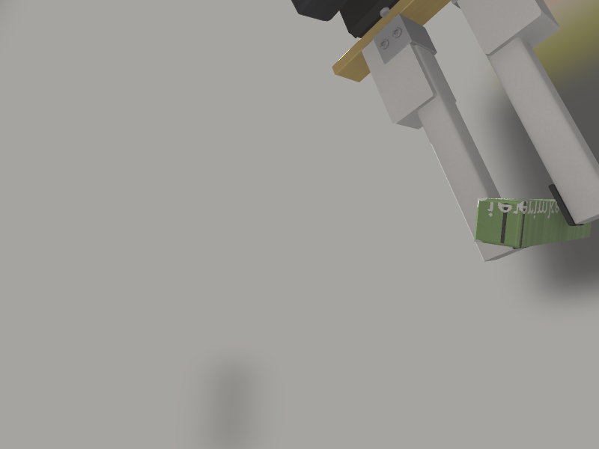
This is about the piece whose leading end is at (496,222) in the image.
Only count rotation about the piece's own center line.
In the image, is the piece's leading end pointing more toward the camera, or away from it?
toward

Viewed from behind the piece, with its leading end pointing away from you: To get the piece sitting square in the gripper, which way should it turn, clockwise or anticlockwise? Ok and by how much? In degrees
clockwise, 31°

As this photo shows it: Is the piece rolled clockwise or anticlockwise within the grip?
clockwise

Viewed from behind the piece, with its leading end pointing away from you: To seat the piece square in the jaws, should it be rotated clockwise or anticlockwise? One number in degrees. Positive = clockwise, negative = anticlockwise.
31
